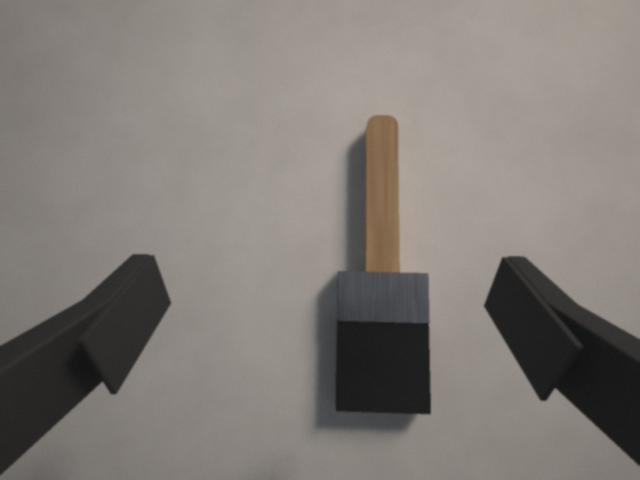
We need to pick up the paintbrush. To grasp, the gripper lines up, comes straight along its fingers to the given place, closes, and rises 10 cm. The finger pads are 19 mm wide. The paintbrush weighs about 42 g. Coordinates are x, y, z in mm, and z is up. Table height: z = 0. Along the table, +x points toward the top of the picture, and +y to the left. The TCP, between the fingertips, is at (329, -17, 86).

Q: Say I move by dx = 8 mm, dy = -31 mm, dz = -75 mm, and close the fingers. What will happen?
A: It's held firmly, and lifts cleanly.
